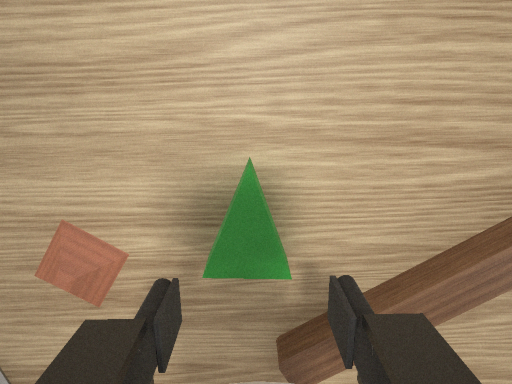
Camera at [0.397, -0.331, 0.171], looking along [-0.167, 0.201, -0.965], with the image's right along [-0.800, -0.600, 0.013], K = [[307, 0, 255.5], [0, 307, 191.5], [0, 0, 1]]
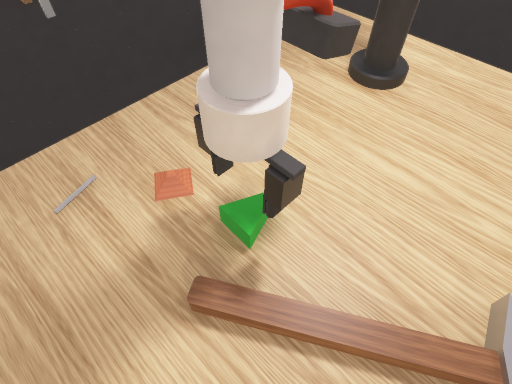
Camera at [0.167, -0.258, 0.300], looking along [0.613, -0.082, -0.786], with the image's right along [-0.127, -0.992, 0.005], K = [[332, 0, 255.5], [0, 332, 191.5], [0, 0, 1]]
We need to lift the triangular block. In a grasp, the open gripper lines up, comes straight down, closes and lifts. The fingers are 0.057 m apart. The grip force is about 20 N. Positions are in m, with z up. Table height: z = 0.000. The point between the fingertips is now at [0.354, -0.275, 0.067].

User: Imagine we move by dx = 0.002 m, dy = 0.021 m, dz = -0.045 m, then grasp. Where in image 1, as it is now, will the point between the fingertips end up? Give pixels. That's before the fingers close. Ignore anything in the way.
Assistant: [226, 274]

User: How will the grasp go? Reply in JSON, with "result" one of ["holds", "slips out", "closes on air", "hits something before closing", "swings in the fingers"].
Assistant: {"result": "hits something before closing"}
